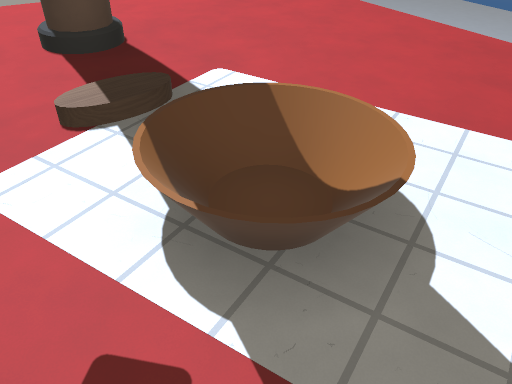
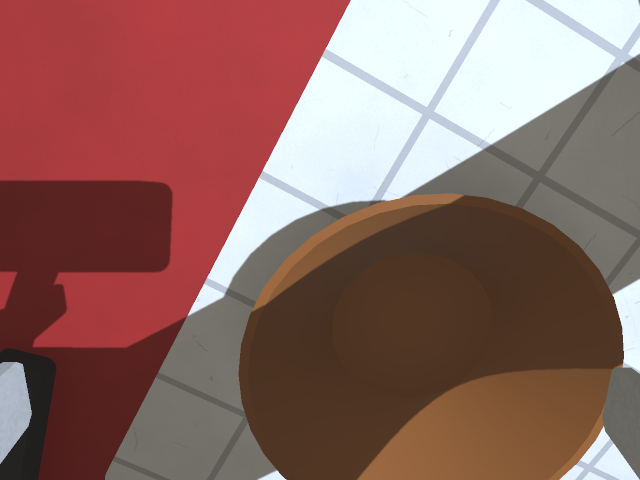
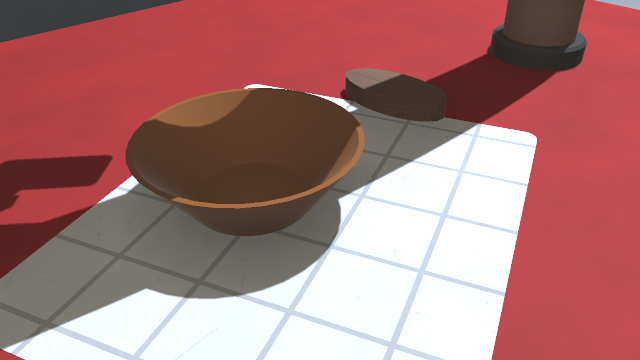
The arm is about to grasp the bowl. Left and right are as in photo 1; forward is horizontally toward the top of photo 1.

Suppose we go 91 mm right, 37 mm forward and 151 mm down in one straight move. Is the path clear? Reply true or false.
false
